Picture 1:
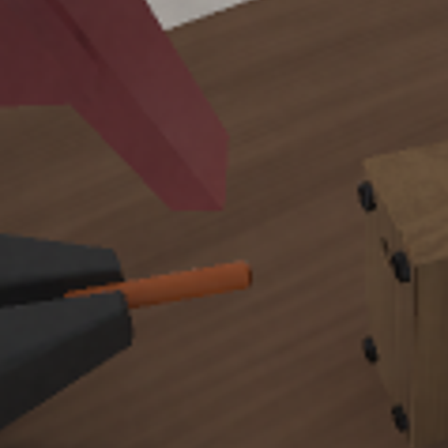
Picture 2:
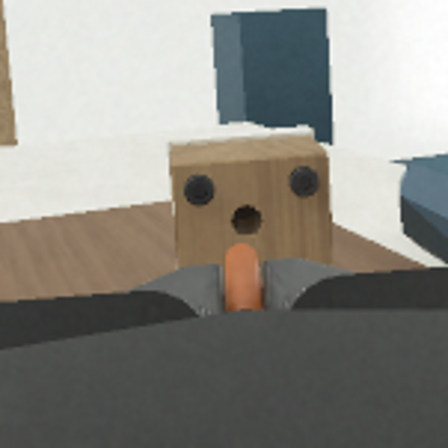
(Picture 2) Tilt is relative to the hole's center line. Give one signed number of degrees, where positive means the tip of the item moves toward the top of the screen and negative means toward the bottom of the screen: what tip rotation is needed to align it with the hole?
2.7

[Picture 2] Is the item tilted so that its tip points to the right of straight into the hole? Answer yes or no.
yes

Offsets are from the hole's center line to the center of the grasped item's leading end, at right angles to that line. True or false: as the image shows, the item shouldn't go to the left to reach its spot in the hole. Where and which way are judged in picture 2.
True

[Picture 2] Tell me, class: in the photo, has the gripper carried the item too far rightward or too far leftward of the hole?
It has carried it too far leftward.

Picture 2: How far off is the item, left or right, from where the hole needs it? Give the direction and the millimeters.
2.9 mm left
